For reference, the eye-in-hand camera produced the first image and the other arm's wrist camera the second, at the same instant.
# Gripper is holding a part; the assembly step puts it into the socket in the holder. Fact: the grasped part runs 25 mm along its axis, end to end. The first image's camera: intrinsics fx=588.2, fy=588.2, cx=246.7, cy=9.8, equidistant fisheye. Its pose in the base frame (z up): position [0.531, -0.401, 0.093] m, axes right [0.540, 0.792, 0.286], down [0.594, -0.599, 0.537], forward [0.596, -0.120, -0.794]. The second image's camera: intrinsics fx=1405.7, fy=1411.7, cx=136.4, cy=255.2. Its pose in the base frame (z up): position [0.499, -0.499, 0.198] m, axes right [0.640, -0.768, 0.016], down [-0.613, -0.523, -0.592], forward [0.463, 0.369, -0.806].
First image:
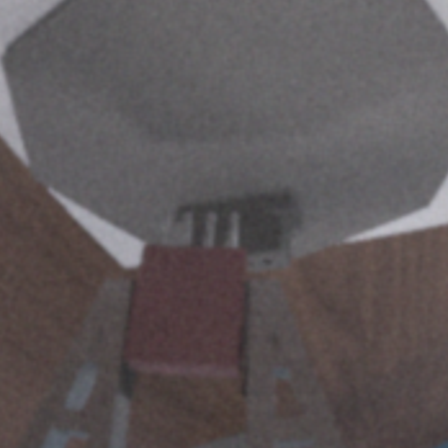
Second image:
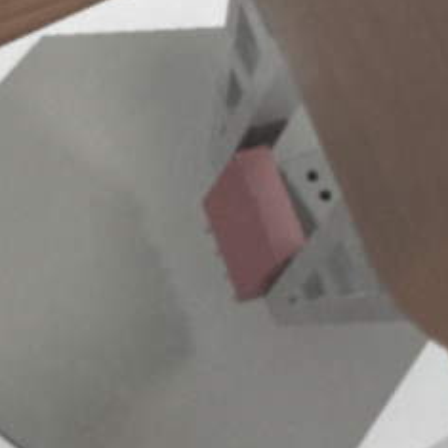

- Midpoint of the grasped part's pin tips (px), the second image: (222, 264)
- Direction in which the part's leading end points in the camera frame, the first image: [0.05, -0.63, 0.77]
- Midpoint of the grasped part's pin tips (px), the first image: (200, 214)
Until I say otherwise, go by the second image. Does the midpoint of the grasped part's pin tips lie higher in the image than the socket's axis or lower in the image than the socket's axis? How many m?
Lower, 0.0104 m
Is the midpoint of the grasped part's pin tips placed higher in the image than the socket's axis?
No
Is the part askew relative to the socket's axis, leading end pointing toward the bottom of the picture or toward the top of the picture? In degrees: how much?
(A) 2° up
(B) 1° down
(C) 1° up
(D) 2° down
A
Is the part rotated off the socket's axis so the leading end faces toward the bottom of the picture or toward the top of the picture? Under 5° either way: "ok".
ok
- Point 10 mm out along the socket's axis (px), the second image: (354, 177)
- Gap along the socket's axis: 0.0004 m
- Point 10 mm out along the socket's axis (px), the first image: (237, 316)
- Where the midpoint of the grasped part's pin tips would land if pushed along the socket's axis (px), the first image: (200, 212)
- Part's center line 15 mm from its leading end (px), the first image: (189, 303)
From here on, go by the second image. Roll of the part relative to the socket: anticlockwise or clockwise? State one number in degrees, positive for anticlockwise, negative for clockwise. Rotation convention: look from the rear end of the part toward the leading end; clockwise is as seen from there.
-11
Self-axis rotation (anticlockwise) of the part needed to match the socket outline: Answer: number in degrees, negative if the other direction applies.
11
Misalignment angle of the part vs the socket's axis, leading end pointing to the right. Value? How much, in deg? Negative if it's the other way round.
-1
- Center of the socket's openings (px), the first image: (239, 265)
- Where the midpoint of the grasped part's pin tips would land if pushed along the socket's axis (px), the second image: (221, 265)
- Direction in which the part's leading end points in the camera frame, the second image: [-0.20, 0.31, 0.93]
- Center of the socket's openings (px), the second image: (332, 205)
